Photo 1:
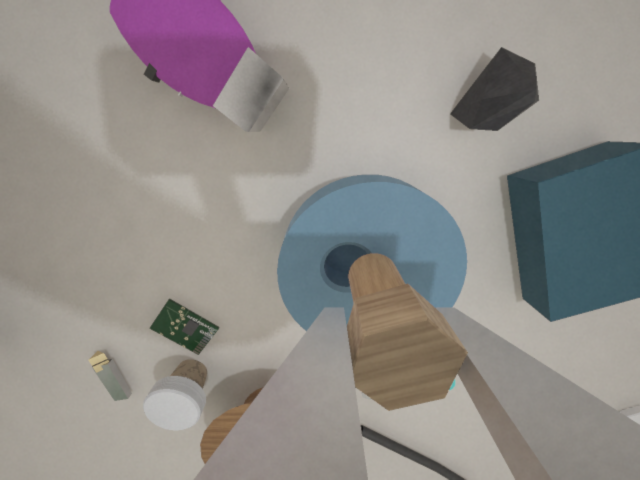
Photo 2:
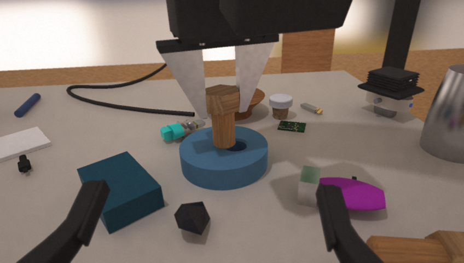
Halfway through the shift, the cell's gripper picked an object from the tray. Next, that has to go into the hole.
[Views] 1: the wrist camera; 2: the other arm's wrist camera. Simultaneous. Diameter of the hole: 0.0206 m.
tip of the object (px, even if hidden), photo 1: (371, 273)
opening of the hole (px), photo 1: (347, 268)
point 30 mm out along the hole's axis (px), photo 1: (356, 308)
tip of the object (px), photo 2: (224, 144)
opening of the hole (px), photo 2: (235, 144)
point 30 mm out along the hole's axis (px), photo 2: (234, 115)
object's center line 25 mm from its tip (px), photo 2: (223, 120)
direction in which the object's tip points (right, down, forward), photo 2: [0.03, 0.89, 0.46]
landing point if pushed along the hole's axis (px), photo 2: (224, 145)
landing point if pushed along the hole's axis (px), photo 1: (371, 271)

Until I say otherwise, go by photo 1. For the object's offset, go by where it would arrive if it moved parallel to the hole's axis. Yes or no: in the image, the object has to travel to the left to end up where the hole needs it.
Yes

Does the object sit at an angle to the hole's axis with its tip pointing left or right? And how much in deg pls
0.1° left

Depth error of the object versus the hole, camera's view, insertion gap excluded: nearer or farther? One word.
farther

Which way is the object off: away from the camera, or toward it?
away
